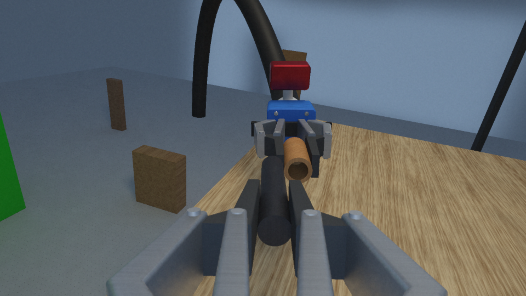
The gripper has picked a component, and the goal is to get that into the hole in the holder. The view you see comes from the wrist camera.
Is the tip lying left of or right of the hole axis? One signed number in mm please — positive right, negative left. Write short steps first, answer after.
Tip at x=272, y=165, hole at x=298, y=170
Gap along the axis ≈ 19.6 mm
Pushed straight in, it lands at x=272, y=155
Its miss has a component of 24.3 px left
Scale that way ≈ 1.31 px/mm
Offset = 24.3 / 1.31 = 18.5 mm
Final answer: -18.5
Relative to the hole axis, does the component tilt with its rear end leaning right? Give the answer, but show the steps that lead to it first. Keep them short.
Tip at x=272, y=165
50 mm back along its center line: x=273, y=196
If it were straight, that would be at x=271, y=201
The difference has a component of 2.7 px right
At about 1.86 px/mm, that's 2.7 / 1.86 = 1.5 mm
Its rear end leans asin(1.5 / 50) = 2° that way, so its tip points left
Final answer: yes
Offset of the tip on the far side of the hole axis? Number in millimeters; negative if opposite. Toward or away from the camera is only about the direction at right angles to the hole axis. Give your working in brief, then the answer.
Tip at x=272, y=165, hole at x=298, y=170
Gap along the axis ≈ 19.6 mm
Pushed straight in, it lands at x=272, y=155
Its miss has a component of 16.9 px closer to the camera
Scale that way ≈ 1.21 px/mm
Offset = 16.9 / 1.21 = 14.0 mm
Final answer: -14.0
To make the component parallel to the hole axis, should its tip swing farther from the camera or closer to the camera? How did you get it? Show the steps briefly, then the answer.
If it were straight, the component would be seen about 23° from end-on
It's seen about 19° from end-on
Its rear end leans 23 - 19 = 4° closer to the camera, so its tip points farther from the camera
Final answer: closer
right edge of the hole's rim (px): x=308, y=170
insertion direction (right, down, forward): [0.04, -0.34, 0.94]
